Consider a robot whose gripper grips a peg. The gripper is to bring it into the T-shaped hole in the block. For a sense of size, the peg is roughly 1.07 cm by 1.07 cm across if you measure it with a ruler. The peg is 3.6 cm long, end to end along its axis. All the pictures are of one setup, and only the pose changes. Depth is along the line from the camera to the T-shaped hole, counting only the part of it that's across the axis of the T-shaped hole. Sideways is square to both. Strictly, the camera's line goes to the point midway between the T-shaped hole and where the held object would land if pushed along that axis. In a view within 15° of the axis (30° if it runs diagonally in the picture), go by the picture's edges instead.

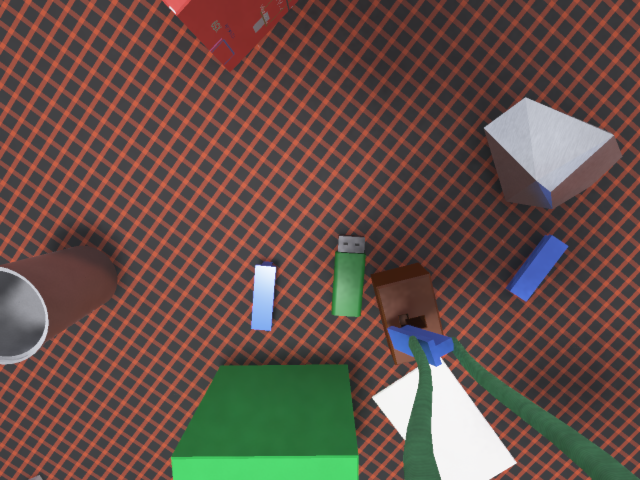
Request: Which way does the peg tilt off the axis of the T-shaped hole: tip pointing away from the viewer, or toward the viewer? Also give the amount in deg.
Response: away, 3°
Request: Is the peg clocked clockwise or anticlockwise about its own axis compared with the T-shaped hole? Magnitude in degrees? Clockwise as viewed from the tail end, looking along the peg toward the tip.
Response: anticlockwise, 4°
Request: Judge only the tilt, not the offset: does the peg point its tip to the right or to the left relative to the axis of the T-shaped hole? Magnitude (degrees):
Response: left, 21°

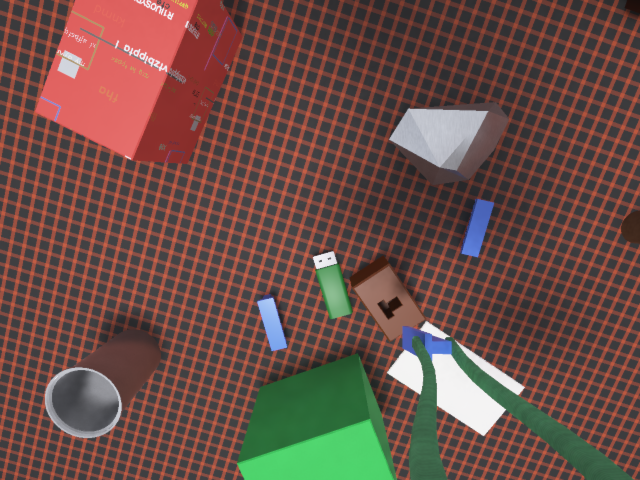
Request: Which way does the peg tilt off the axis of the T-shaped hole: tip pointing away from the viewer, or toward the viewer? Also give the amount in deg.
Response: away, 14°
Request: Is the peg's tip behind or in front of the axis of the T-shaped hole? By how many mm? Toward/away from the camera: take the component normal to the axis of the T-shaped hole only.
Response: in front, 0.3 mm
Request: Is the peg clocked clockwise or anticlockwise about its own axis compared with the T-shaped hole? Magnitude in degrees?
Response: clockwise, 36°
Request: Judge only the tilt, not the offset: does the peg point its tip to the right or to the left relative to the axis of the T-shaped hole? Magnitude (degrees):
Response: left, 11°
